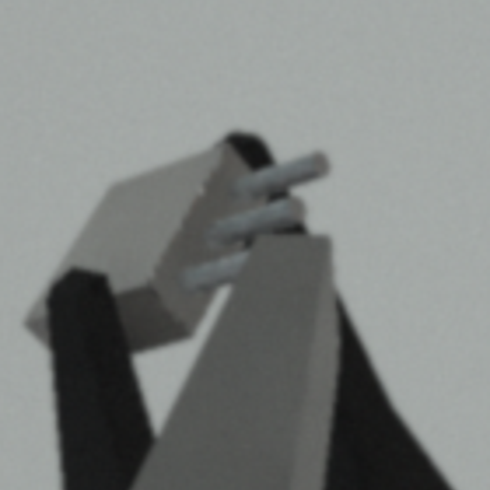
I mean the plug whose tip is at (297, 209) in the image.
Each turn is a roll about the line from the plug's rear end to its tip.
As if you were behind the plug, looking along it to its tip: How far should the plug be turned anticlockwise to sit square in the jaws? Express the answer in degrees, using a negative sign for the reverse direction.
12

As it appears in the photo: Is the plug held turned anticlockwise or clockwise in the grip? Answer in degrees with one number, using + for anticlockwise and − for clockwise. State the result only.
12
